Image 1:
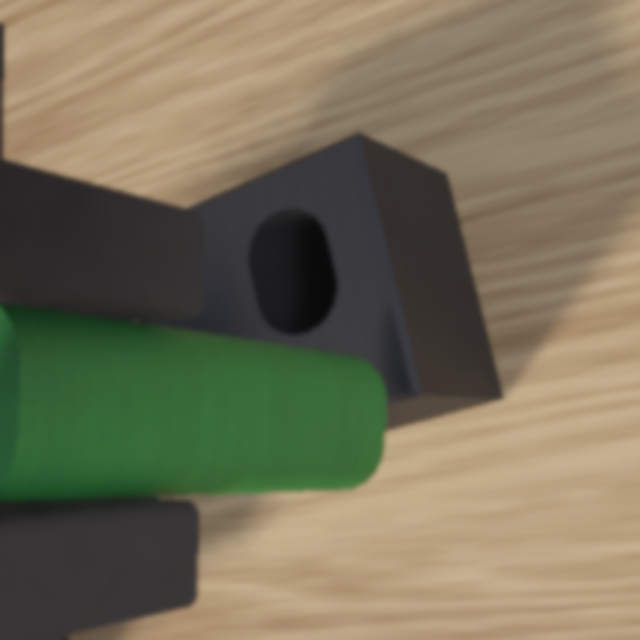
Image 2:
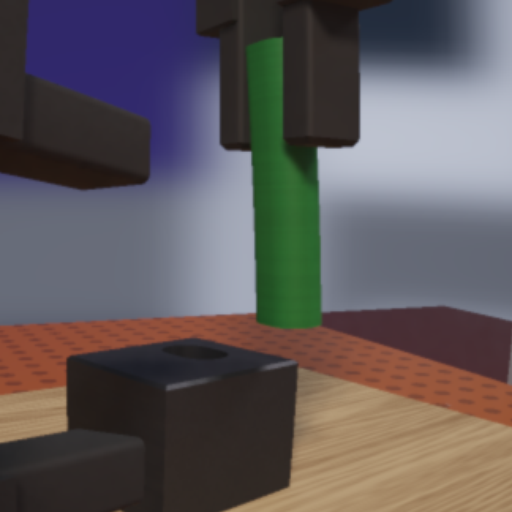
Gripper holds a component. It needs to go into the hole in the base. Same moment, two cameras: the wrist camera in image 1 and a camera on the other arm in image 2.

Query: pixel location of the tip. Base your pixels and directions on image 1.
[342, 422]
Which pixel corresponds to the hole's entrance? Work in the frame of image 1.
[291, 271]
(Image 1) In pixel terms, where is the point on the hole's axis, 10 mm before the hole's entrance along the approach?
[262, 265]
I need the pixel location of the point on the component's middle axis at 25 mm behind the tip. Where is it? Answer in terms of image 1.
[254, 417]
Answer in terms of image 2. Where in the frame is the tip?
[288, 322]
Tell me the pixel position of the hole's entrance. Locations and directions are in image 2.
[194, 351]
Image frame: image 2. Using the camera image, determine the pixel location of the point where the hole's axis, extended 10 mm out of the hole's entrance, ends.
[195, 319]
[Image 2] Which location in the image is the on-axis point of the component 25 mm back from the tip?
[286, 234]
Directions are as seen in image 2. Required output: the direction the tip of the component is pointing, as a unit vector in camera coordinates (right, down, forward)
[0.05, 0.99, 0.16]
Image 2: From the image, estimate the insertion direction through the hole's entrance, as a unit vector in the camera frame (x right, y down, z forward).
[-0.01, 0.98, 0.17]
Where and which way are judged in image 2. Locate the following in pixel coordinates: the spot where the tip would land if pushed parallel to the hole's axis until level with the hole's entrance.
[286, 365]
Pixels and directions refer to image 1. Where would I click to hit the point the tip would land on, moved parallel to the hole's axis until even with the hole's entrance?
[376, 422]
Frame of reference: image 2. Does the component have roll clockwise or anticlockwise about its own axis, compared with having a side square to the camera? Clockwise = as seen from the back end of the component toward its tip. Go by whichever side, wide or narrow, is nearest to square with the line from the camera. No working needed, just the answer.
Anticlockwise
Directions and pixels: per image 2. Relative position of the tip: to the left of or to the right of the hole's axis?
Right
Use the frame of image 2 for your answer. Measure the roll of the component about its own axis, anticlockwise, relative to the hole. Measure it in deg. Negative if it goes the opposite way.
-15.7
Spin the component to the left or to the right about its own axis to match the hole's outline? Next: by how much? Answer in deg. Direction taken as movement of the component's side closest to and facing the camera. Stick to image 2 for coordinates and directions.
Right, 15.7 degrees
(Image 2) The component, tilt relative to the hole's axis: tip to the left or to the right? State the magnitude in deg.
Right, 3.1 degrees
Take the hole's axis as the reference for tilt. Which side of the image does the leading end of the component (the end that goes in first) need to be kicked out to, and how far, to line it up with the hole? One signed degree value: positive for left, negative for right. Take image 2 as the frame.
3.1°
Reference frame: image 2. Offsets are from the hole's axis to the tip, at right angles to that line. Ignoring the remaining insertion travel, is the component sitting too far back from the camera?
No.
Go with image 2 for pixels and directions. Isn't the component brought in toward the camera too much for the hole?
Yes
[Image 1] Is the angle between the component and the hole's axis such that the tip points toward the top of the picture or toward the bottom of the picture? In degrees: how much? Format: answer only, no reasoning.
Down, 1.3 degrees
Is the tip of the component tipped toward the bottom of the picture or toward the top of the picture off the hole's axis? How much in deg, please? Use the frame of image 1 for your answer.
Down, 1.3 degrees
